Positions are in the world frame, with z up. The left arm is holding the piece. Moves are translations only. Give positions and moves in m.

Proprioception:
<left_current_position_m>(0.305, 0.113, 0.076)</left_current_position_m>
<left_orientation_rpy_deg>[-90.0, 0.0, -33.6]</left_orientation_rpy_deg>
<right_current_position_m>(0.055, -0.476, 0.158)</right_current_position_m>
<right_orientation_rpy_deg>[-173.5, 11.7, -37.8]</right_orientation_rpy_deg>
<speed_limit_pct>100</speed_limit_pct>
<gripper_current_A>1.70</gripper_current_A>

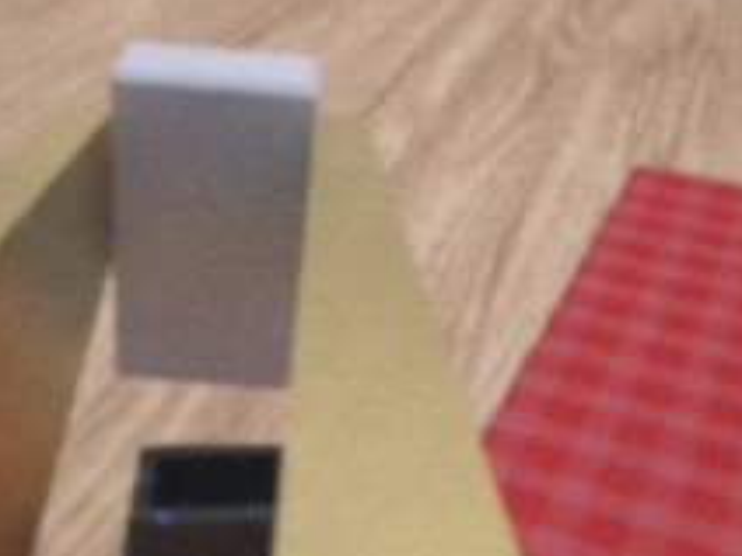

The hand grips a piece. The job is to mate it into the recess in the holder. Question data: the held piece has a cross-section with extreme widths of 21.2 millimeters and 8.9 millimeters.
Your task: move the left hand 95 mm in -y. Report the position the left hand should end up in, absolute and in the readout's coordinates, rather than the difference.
(0.305, 0.018, 0.076)
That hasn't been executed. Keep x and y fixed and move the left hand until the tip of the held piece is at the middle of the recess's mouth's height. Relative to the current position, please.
(0.000, 0.000, -0.016)
